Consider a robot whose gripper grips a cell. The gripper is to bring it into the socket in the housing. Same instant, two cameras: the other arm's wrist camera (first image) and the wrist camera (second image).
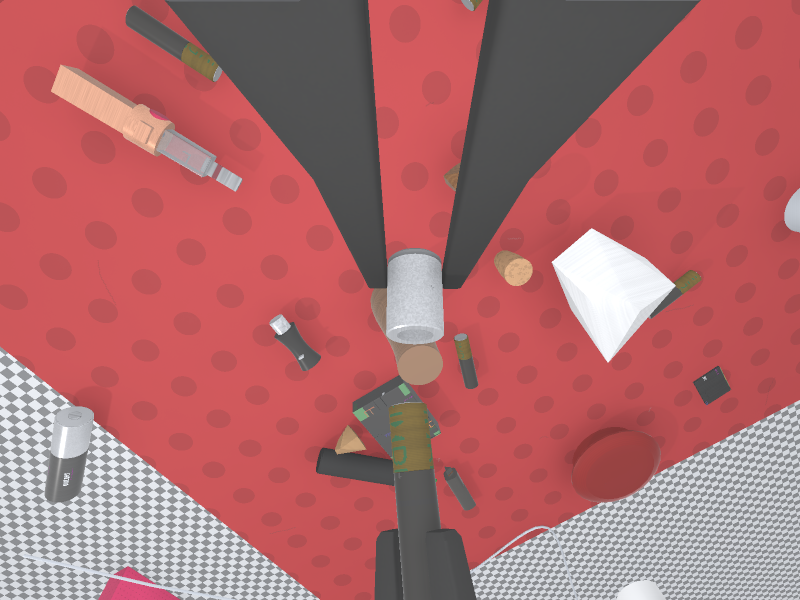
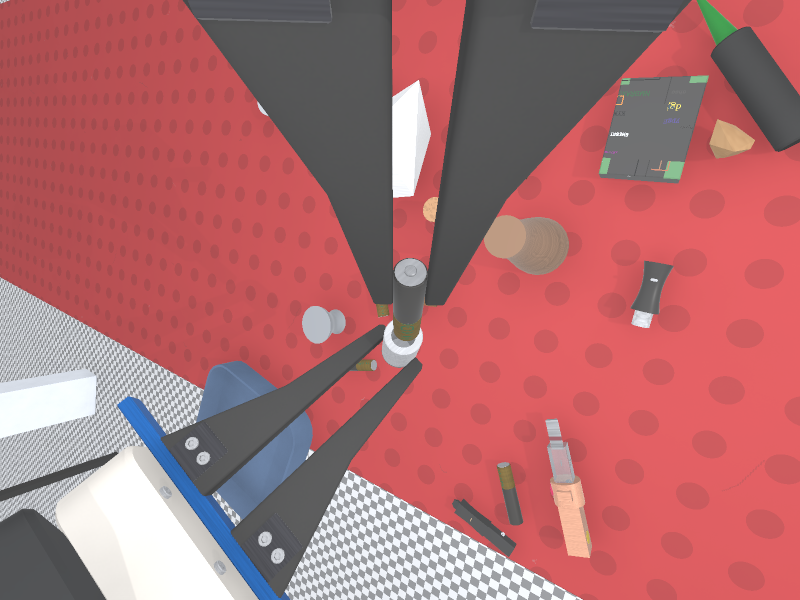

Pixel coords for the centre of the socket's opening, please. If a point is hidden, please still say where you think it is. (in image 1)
[415, 335]

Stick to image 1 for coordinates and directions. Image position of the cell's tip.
[407, 405]

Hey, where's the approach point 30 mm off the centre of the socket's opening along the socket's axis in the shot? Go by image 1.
[416, 439]

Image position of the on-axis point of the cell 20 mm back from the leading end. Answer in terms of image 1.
[415, 485]

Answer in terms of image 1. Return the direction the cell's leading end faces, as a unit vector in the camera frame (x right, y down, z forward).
[-0.09, -0.91, 0.40]

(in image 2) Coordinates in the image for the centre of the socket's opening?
[403, 335]

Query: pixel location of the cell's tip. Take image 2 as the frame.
[406, 329]

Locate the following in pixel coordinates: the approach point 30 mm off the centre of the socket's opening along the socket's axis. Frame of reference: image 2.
[410, 311]

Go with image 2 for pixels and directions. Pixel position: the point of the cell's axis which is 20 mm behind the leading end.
[408, 307]

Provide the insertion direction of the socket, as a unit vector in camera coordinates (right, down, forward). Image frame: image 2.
[-0.09, 0.38, 0.92]

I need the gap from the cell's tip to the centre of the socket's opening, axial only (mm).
21.3

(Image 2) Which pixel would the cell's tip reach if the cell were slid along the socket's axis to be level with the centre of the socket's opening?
[401, 344]

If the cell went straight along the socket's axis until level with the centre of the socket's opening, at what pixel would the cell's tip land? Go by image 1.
[407, 331]

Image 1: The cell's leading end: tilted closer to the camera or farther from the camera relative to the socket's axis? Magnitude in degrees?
0°

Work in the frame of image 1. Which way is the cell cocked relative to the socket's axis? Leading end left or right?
left

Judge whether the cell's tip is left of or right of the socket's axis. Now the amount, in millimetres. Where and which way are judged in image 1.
2.3 mm left

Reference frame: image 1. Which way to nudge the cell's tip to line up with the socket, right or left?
right

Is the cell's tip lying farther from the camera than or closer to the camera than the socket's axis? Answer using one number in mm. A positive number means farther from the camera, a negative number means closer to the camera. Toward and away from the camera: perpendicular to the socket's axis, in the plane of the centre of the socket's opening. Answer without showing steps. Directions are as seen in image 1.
-3.4
